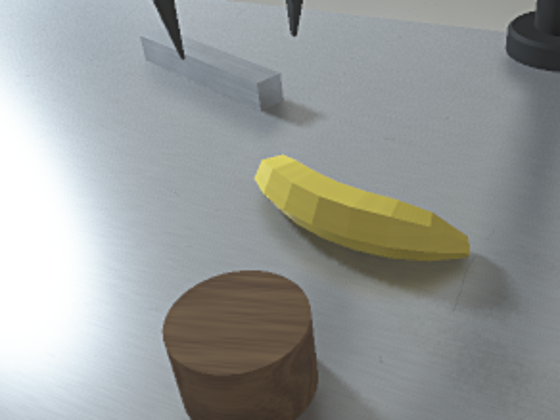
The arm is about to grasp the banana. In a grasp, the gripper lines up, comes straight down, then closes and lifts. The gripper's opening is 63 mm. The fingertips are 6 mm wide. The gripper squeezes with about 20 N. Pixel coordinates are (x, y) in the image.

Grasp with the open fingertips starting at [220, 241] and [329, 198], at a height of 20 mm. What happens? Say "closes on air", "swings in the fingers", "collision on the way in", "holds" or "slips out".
collision on the way in
